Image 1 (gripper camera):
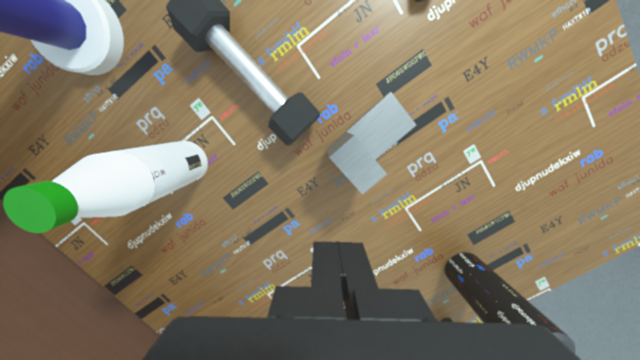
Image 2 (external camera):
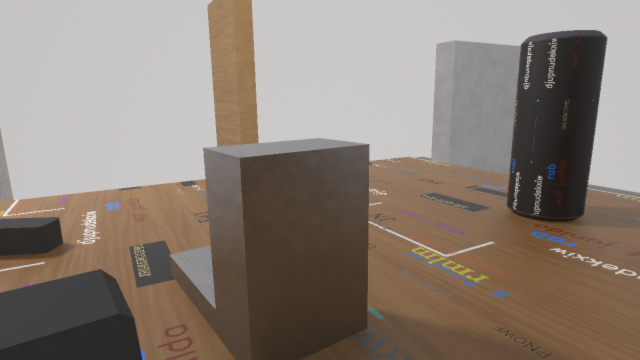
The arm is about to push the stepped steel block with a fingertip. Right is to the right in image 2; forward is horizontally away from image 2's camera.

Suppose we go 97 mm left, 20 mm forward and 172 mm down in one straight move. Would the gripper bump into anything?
No.
